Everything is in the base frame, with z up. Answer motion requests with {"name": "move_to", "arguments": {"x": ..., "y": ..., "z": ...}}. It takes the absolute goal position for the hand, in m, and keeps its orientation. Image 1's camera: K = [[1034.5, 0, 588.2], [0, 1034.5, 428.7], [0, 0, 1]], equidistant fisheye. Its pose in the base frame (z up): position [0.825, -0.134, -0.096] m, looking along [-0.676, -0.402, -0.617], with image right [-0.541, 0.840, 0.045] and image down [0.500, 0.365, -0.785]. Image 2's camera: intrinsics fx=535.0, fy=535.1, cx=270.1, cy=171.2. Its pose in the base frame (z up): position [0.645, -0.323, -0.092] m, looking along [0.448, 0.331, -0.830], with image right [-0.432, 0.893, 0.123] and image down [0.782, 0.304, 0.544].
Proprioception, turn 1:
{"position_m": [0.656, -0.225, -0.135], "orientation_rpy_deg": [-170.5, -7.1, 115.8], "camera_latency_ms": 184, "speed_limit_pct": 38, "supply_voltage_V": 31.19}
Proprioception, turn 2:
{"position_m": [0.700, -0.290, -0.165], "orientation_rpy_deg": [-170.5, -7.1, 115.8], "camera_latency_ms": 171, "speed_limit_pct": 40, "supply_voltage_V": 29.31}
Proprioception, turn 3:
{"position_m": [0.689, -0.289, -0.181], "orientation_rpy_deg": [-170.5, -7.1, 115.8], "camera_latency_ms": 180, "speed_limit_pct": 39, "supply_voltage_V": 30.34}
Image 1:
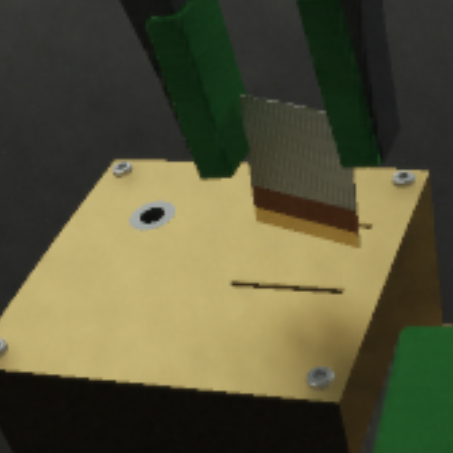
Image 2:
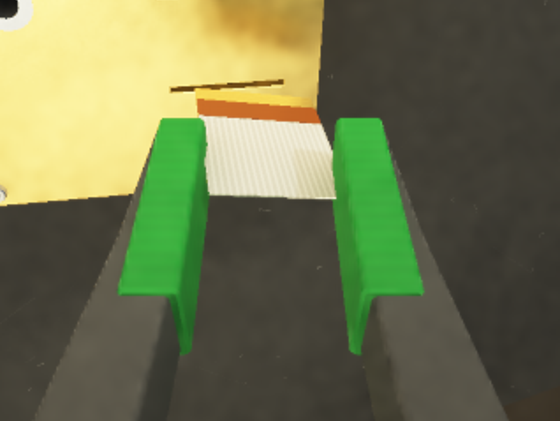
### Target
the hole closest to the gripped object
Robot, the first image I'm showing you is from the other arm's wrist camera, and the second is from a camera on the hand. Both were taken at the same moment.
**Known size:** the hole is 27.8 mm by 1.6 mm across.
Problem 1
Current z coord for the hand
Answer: -0.181 m
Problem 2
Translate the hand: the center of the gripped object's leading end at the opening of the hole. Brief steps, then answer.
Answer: Now at [0.689, -0.289, -0.181]
Move by [0.005, -0.003, -0.012]
x: 0.689 + 0.005 = 0.694
y: -0.289 - 0.003 = -0.292
z: -0.181 - 0.012 = -0.193
Answer: {"name": "move_to", "arguments": {"x": 0.694, "y": -0.292, "z": -0.193}}
